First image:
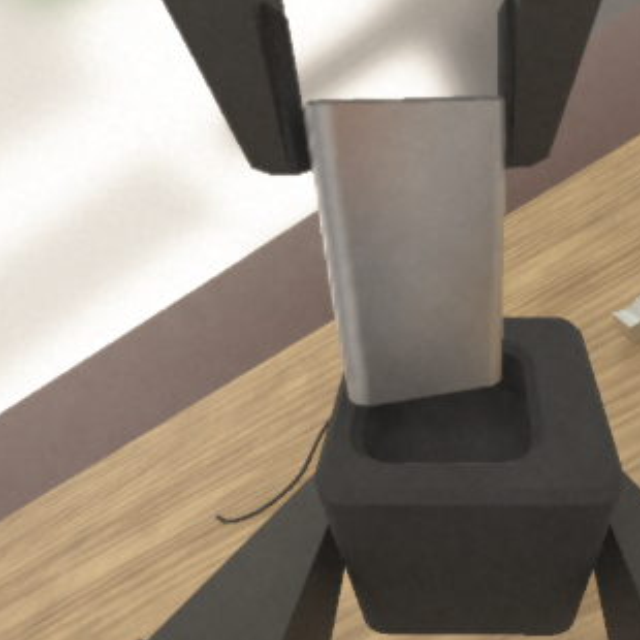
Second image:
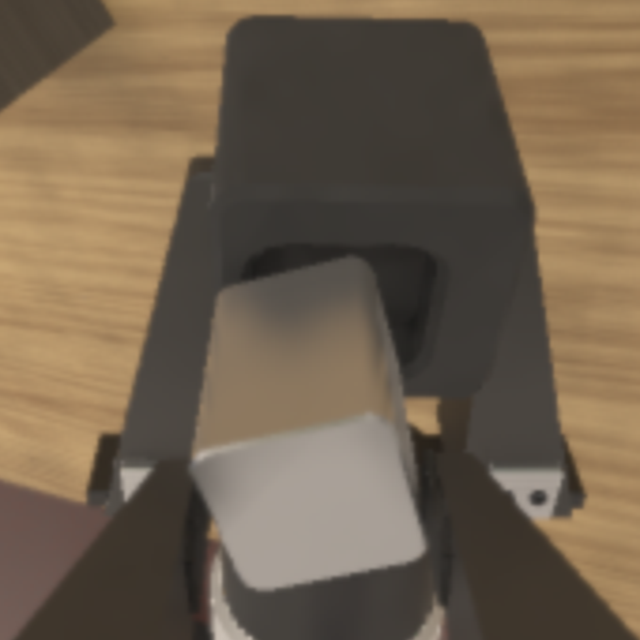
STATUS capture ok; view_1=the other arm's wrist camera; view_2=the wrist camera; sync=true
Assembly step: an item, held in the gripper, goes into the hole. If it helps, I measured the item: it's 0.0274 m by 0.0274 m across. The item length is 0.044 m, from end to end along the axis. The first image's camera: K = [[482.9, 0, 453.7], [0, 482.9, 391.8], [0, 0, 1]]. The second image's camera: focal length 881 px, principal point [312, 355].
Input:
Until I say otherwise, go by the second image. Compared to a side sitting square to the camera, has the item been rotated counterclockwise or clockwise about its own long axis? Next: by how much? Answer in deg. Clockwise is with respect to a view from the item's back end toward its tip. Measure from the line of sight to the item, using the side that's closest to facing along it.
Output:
Counterclockwise, 14.6°
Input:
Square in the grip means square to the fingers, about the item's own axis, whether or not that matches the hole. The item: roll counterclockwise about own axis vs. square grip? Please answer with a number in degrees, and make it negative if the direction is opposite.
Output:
+14.3
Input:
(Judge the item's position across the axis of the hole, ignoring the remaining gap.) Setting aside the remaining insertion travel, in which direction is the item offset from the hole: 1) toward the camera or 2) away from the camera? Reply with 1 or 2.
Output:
1
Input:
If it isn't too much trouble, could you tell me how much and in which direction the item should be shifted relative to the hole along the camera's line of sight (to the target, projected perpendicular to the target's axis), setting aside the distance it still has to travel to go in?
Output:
2.1 mm away from the camera
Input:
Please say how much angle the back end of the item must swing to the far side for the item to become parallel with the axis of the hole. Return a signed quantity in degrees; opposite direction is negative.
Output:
+14.4
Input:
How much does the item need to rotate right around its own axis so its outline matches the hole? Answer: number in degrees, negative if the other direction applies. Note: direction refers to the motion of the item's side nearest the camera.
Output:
+17.3
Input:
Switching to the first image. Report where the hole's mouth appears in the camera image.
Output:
[447, 393]
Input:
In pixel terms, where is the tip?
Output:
[416, 365]
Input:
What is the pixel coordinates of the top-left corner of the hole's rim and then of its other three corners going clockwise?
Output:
[378, 345], [521, 344], [537, 455], [355, 455]
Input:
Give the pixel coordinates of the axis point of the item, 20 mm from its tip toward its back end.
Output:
[408, 262]
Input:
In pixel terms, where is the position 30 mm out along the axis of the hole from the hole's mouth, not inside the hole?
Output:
[441, 255]
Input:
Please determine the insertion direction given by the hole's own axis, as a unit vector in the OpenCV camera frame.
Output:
[0.02, 0.73, 0.68]
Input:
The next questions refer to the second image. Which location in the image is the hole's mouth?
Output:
[342, 318]
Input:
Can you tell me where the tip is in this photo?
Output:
[309, 336]
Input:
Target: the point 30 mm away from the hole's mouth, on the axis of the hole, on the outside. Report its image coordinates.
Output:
[350, 452]
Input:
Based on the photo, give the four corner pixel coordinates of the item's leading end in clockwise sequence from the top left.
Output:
[214, 291], [365, 254], [399, 378], [260, 409]
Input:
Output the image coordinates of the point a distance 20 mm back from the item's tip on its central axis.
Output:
[311, 404]
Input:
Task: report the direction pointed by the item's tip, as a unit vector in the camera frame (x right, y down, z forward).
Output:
[-0.01, -0.55, 0.83]
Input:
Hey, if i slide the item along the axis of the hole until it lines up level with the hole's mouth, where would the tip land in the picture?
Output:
[309, 312]
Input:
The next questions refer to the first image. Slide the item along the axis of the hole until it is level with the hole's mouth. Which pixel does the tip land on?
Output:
[418, 388]
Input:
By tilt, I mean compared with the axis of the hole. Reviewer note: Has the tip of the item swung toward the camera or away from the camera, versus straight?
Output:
The tip has swung 14.4° toward the camera.
